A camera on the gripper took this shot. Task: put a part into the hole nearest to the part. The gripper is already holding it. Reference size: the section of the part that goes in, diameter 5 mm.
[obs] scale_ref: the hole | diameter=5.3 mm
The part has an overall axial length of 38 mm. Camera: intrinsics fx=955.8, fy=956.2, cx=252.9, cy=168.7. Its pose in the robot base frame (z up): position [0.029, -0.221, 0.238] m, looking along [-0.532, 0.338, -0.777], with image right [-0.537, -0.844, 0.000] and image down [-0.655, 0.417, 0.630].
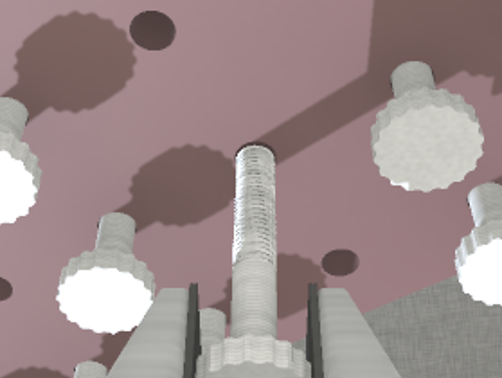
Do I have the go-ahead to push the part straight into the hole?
Yes. It's lined up and straight, so slide it straight in.

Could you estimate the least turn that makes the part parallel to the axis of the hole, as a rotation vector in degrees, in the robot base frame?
[0, 0, 0]

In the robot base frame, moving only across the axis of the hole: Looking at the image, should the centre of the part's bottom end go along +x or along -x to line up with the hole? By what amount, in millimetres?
+x, 0.1 mm

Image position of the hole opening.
[255, 158]

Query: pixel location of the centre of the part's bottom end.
[255, 159]

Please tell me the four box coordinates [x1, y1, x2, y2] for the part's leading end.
[236, 144, 274, 174]

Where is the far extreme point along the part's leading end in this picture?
[255, 174]

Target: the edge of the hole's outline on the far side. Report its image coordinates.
[255, 174]

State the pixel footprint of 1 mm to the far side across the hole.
6.2

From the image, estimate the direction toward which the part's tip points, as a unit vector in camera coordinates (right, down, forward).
[0.01, -0.63, 0.78]

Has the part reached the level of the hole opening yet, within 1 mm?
Yes

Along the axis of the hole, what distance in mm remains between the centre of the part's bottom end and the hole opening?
0.2 mm

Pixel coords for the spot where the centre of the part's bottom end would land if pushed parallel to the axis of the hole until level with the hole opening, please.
[255, 158]

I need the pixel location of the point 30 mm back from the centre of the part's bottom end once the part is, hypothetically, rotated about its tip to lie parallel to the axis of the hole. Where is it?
[256, 341]

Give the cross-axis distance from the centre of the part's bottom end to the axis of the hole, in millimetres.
0.1 mm
